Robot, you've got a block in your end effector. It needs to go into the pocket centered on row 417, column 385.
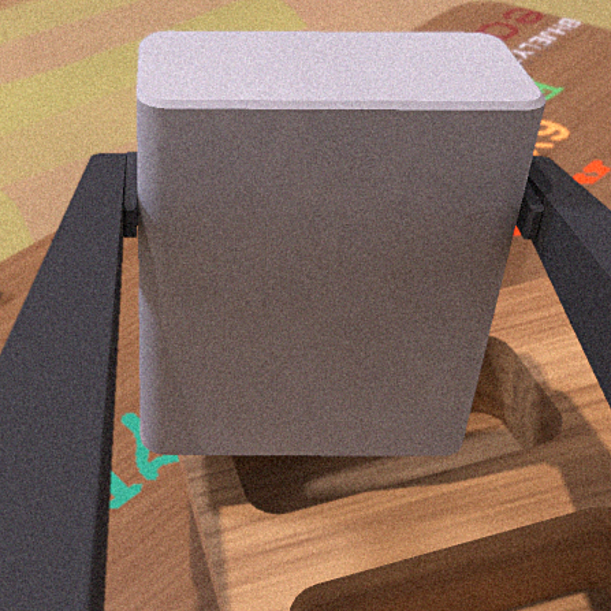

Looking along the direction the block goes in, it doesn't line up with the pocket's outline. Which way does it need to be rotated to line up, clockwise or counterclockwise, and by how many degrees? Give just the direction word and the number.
counterclockwise 11
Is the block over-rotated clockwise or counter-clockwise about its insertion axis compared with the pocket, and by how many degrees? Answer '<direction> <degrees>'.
clockwise 11
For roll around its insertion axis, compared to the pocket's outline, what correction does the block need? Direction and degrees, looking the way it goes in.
Counterclockwise 11°
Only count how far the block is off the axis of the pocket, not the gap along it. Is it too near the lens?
Yes
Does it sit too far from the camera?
No.
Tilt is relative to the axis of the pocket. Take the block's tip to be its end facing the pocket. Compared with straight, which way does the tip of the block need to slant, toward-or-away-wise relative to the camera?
Away from the camera
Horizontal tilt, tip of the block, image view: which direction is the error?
Left
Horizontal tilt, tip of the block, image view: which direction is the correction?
Right
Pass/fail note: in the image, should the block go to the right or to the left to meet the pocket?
To the right
